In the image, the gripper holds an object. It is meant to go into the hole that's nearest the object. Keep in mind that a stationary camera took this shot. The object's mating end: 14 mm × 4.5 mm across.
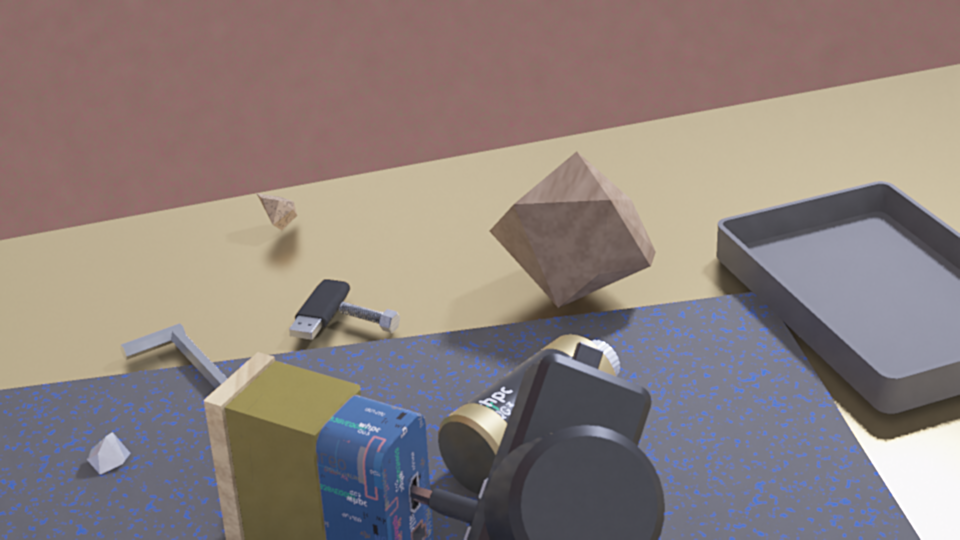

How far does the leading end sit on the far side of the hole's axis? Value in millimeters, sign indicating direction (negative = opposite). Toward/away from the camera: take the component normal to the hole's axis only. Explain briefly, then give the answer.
Leading end at (416, 494), hole at (414, 494)
Gap along the axis ≈ 2.6 mm
Pushed straight in, it lands at (410, 492)
Its miss has a component of 4.0 px towards the camera
Scale that way ≈ 1.11 px/mm
Offset = 4.0 / 1.11 = 3.6 mm
Final answer: -3.6
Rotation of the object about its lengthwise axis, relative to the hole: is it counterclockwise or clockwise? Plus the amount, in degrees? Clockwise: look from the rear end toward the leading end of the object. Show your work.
Across its leading end, its midline runs from (414, 500) to (418, 488)
Matched to the hole, that would run from (413, 497) to (419, 490)
So it's rolled about 40° counterclockwise
Final answer: counterclockwise, 40 deg
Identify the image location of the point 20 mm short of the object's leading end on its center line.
(463, 509)
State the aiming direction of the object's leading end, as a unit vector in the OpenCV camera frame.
[-0.88, -0.22, 0.42]
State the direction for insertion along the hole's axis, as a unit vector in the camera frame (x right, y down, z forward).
[-0.88, -0.22, 0.42]
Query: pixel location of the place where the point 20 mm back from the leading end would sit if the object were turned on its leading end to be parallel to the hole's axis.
(463, 509)
